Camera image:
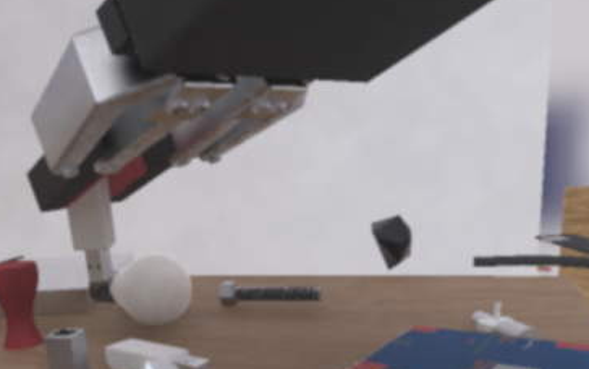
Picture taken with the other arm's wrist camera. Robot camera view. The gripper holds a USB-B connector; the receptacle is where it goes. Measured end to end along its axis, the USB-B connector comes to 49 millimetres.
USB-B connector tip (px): (100, 278)
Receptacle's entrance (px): (64, 332)
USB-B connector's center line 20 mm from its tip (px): (91, 224)
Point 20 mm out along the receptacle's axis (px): (57, 281)
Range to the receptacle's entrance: 24.2 cm
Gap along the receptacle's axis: 20.9 mm
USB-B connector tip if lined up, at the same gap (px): (57, 279)
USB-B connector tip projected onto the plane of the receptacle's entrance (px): (106, 333)
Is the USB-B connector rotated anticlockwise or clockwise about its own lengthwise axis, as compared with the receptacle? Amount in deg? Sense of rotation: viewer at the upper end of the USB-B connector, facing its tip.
Unclear from this view: probably between 10° clockwise and 24° anticlockwise. A closer look or another angle would help.
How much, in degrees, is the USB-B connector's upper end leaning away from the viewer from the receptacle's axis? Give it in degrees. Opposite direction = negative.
-6
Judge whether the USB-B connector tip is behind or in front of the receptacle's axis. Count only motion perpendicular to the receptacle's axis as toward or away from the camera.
In front
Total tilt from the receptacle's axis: 7°
